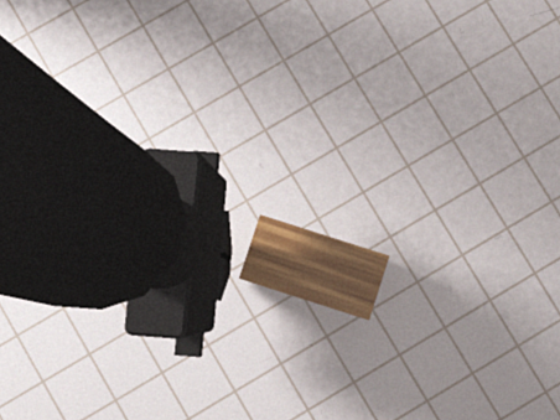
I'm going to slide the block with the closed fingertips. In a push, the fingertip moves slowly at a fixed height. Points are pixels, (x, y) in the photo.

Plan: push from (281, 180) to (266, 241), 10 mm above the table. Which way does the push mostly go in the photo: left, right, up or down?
down

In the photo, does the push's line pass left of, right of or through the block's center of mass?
Left of it

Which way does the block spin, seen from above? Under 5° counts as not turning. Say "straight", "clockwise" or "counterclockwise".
counterclockwise
